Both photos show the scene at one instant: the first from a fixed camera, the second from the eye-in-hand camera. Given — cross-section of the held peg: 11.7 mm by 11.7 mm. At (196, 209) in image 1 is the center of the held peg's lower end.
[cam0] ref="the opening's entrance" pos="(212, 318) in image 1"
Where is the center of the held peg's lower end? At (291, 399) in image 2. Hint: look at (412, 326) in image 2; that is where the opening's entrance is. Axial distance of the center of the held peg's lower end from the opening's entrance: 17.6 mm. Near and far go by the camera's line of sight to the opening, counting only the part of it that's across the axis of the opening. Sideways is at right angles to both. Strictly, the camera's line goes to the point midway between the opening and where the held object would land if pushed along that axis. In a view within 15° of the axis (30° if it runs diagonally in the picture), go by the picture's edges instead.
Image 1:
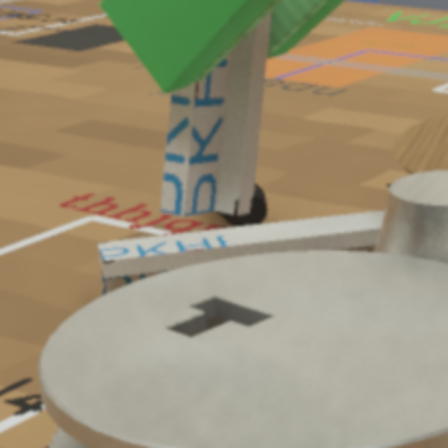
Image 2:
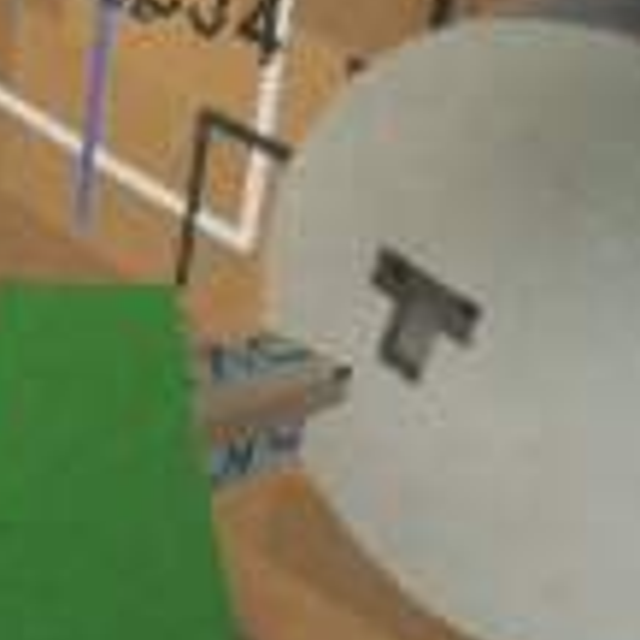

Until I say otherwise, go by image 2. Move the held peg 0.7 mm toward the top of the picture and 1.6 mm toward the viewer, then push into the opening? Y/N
No. Swing the held peg's back end 5° toward the bottom of the picture and 9° away from the viewer, pivoting on its tip. Turn it 12° clockwise, as seen from its back end. Then make that move, and guide it straight in.
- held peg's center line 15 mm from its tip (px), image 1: (205, 108)
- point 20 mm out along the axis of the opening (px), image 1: (205, 191)
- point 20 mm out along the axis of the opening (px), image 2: (281, 397)
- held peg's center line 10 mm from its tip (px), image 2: (224, 423)
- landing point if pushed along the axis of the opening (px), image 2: (406, 337)
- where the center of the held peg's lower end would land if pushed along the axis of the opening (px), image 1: (202, 321)
